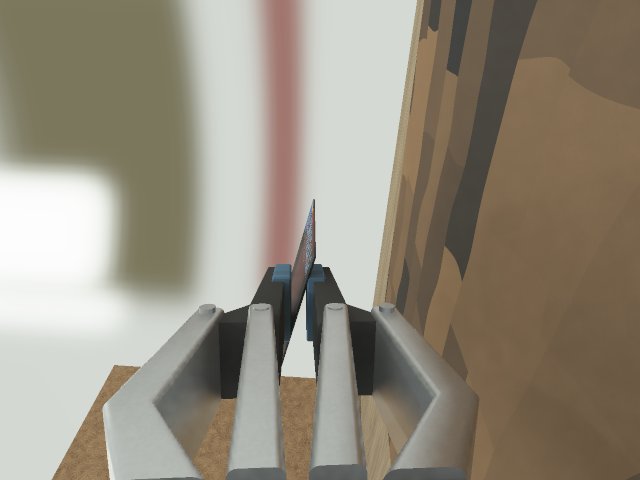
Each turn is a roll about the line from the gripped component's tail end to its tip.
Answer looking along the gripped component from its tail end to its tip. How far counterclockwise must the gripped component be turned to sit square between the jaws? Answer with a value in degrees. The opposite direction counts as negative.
15
